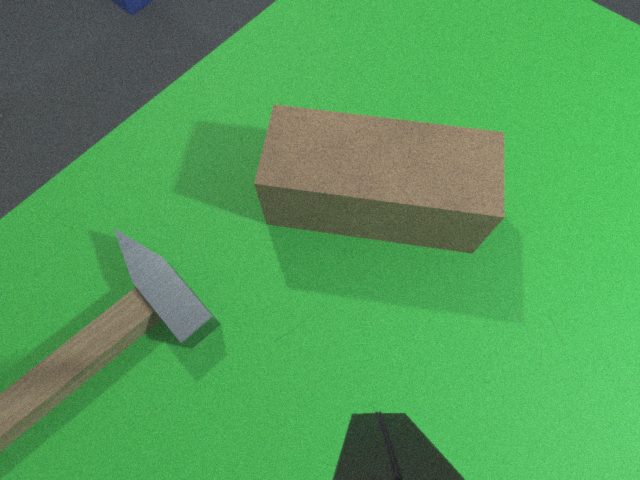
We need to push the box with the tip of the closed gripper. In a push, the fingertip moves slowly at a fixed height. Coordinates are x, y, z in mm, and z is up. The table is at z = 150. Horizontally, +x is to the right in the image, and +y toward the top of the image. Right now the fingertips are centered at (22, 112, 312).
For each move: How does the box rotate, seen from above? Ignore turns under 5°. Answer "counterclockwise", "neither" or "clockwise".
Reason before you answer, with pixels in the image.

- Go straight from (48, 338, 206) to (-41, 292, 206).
Center of mass: (376, 181)
Path: (381, 102) to (263, 153)
Looking along the push, its line passes 49 mm right of the center of mass.
Pushing on the right turns it counterclockwise.
Answer: counterclockwise
